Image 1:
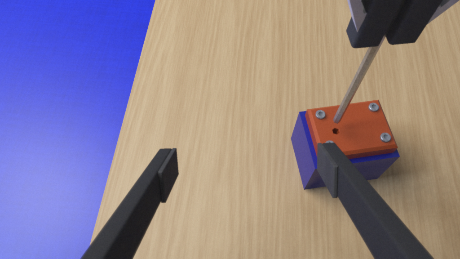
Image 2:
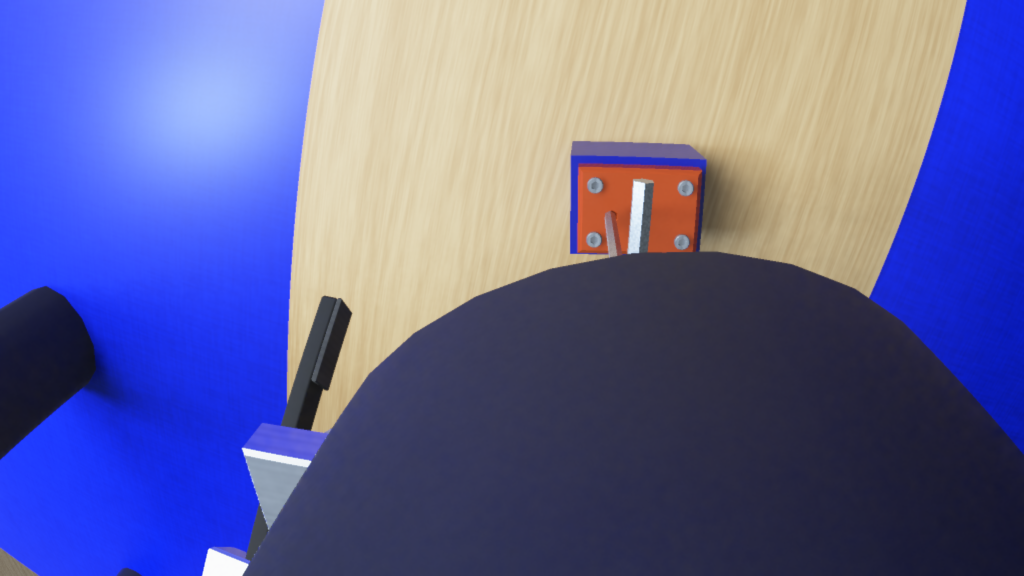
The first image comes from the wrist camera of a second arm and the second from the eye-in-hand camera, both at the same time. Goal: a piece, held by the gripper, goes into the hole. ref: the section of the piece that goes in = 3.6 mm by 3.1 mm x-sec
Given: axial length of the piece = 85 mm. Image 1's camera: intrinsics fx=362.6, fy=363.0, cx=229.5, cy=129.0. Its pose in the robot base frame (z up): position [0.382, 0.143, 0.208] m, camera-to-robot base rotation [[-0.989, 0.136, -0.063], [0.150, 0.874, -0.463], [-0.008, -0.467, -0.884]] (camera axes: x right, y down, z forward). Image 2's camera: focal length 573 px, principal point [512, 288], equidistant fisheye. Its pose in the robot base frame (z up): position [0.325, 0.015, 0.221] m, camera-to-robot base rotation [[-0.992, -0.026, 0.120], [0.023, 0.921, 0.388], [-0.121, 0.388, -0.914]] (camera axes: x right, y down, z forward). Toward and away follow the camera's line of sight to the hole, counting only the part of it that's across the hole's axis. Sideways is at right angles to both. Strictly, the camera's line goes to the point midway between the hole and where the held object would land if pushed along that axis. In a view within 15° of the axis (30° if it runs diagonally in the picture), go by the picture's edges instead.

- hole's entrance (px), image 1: [336, 131]
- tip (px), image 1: [336, 120]
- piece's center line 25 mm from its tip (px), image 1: [350, 93]
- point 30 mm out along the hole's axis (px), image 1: [353, 99]
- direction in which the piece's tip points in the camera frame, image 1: [0.01, 0.47, 0.88]
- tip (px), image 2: [609, 216]
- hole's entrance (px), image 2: [612, 216]
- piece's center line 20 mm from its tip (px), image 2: [612, 235]
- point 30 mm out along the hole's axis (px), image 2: [616, 246]
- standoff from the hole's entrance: 7.4 mm
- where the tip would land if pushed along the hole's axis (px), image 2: [608, 209]
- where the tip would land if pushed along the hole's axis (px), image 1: [332, 127]
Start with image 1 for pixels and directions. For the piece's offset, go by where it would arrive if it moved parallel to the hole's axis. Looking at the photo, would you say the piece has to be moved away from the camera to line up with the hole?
No
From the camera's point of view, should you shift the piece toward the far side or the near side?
The near side
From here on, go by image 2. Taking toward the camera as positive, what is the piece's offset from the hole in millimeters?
2.3 mm
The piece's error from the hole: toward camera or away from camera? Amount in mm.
Toward camera, 2.3 mm.
